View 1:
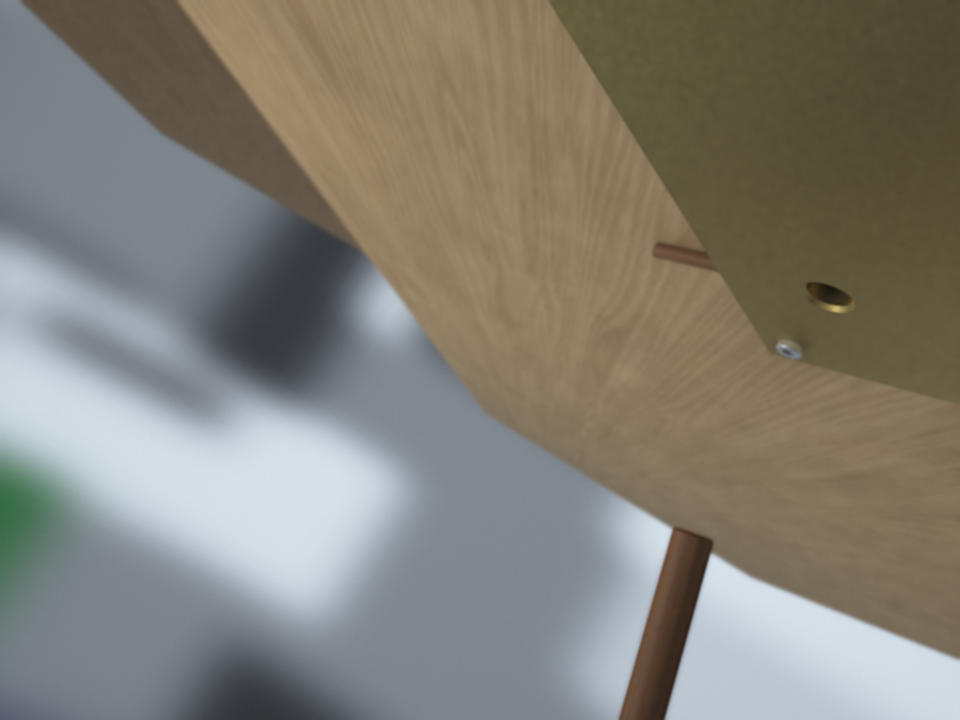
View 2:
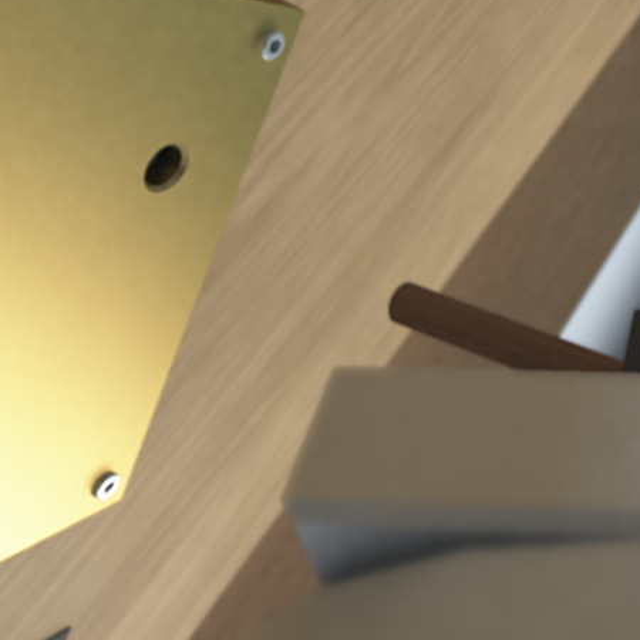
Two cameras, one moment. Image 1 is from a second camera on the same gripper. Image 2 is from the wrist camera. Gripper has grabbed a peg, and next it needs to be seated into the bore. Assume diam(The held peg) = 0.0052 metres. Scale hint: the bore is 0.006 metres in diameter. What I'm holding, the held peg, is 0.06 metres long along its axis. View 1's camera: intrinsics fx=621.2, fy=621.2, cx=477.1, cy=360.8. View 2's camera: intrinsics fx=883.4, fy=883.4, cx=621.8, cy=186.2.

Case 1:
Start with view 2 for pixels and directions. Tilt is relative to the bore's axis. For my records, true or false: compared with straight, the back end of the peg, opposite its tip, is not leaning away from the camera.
True
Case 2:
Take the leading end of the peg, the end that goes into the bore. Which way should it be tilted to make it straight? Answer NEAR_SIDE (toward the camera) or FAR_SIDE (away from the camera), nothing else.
NEAR_SIDE
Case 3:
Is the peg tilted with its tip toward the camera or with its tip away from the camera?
It's tilted 12° with its tip away from the camera.
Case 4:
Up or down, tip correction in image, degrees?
Up 7°
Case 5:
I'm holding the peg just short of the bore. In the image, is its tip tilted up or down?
Down
